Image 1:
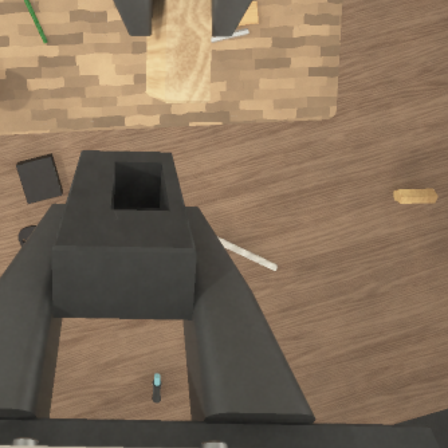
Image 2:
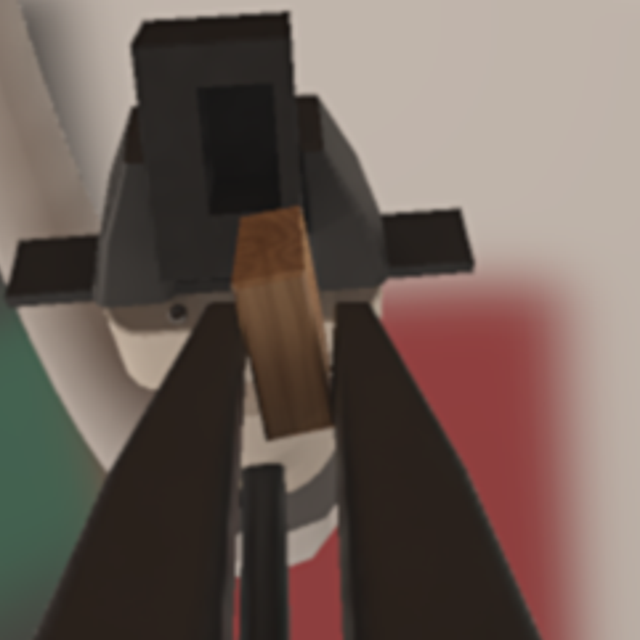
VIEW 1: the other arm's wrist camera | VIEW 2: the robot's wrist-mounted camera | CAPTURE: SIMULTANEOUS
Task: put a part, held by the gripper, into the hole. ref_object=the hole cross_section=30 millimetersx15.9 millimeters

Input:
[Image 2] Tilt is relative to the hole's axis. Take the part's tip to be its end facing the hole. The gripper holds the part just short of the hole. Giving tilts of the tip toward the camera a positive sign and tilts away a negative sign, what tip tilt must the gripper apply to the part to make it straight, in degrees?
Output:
+11°
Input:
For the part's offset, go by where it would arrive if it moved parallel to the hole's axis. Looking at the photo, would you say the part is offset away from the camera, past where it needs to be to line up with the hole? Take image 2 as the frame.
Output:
Yes
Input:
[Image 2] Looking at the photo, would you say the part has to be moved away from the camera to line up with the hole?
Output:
No
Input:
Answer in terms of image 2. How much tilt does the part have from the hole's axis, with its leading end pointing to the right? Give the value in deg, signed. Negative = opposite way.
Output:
+1
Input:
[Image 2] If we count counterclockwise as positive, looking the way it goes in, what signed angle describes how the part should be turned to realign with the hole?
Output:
-8°
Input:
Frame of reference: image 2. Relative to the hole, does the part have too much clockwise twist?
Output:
No.
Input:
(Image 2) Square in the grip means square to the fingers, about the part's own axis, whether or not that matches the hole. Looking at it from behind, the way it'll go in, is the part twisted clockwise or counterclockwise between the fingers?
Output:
counterclockwise
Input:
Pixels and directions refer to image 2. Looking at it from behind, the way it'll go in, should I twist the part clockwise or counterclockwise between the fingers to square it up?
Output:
clockwise
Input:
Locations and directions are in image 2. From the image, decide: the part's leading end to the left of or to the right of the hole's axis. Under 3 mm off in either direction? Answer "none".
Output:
right
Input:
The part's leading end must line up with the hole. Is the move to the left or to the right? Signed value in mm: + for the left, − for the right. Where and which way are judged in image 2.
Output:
+9.0
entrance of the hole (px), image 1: (139, 183)
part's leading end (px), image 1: (174, 99)
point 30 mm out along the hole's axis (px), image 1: (142, 87)
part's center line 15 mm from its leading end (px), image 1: (175, 41)
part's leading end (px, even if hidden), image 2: (284, 275)
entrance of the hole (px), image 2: (240, 150)
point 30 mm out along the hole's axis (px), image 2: (234, 226)
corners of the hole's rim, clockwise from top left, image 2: (196, 87), (273, 82), (282, 210), (208, 215)
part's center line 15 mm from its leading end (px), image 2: (284, 314)
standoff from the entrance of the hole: 29.9 mm
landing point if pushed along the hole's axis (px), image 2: (281, 193)
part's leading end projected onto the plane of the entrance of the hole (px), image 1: (169, 202)
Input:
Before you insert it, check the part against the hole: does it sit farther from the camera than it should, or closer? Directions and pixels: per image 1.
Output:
Closer
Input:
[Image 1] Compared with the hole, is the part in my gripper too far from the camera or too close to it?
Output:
It's too close to the camera.
